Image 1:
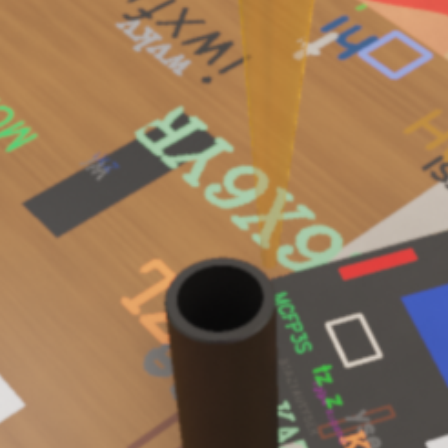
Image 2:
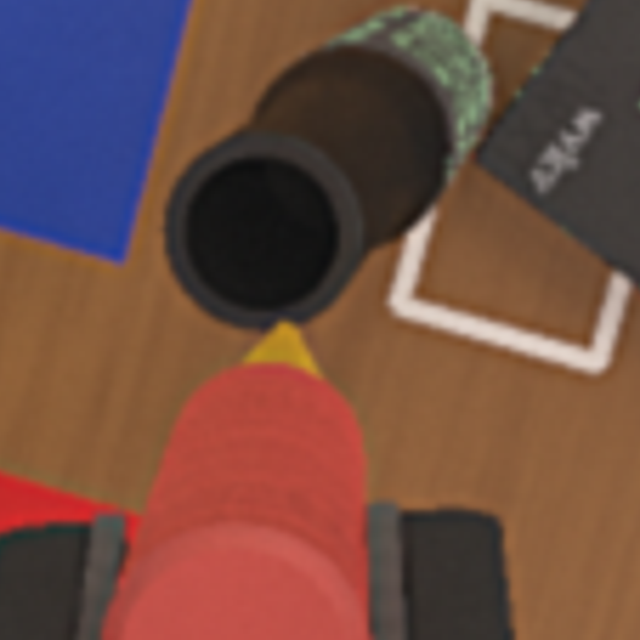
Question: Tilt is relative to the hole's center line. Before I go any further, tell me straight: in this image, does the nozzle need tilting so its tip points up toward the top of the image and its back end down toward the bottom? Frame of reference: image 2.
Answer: Yes
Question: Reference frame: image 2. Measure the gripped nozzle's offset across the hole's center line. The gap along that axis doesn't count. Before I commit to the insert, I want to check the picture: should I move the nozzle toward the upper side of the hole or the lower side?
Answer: Move it toward the upper side in the picture.
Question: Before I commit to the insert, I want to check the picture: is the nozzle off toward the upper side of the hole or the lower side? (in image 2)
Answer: It's off toward the lower side in the picture.
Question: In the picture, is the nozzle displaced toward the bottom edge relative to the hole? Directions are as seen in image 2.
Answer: Yes
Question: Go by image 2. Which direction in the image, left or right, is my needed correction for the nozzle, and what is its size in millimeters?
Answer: Left, 3.8 mm
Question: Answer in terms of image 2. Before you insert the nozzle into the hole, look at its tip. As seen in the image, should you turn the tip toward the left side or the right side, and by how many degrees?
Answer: The right side, 6 degrees
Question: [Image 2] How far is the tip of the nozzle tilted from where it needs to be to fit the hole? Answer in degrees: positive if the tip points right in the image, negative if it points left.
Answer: -6°
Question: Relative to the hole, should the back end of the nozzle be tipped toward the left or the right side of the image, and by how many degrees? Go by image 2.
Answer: Toward the left side, 6 degrees
